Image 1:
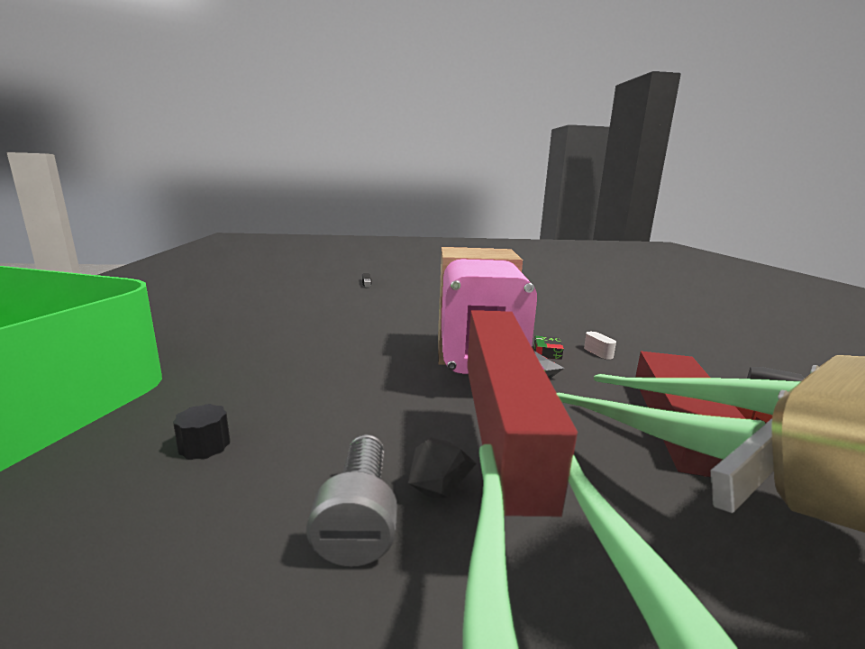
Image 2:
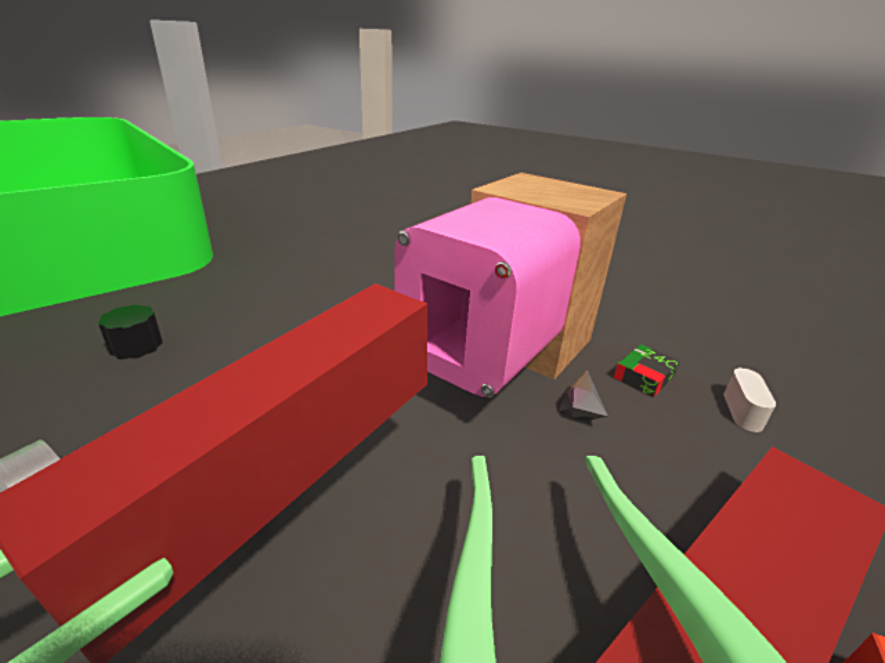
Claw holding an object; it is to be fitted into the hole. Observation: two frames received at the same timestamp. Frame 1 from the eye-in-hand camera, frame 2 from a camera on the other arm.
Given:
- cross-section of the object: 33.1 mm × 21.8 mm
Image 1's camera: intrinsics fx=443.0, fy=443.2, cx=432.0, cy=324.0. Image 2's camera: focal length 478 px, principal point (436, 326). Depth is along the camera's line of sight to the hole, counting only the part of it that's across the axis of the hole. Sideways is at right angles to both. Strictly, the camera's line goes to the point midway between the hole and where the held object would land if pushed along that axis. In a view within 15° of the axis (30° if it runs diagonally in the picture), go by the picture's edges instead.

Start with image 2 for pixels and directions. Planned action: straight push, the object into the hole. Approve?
Not yet. Tilt the object's rear end 3 degrees up in the image, pivoting on its leading end. Shift the object 3.6 mm down in the image and 2.6 mm away from the camera. Then guide it straight in.
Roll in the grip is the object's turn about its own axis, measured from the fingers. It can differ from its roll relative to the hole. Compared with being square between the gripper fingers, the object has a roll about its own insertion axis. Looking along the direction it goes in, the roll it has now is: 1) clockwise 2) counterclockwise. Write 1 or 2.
1
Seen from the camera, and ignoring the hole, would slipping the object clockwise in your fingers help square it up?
No
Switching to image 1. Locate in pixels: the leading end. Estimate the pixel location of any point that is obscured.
(488, 339)
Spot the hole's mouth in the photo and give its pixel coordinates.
(484, 332)
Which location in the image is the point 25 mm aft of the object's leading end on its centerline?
(495, 359)
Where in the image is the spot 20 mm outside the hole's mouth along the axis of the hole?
(489, 345)
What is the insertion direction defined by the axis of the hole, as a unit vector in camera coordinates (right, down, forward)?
[0.00, -0.32, 0.95]
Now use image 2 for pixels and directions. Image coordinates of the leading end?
(402, 334)
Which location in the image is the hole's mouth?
(442, 320)
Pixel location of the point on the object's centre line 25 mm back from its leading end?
(351, 370)
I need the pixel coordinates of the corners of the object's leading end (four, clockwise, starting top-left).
(378, 284), (427, 303), (426, 381), (382, 360)
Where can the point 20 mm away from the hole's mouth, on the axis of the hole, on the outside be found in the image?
(409, 342)
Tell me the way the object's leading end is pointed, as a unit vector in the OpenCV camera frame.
[0.58, -0.44, 0.68]
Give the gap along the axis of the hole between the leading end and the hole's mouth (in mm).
22.6 mm
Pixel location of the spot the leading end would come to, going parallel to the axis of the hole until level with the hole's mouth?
(441, 310)
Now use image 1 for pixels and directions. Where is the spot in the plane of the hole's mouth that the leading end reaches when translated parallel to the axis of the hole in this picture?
(484, 325)
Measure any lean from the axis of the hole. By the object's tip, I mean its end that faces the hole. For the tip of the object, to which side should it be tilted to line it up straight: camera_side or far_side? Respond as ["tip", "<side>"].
["tip", "far_side"]
